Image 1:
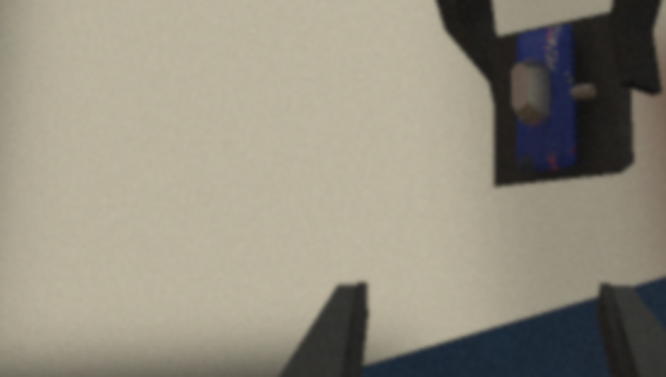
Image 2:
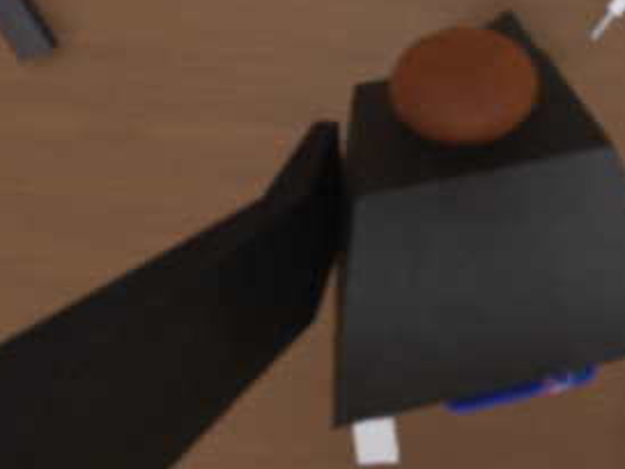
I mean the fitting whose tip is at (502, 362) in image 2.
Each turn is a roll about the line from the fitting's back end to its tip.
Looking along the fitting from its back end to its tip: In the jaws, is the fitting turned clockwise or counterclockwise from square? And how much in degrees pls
counterclockwise, 10.5 deg

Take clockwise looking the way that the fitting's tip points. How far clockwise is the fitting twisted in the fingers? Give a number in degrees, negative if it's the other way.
-10.5
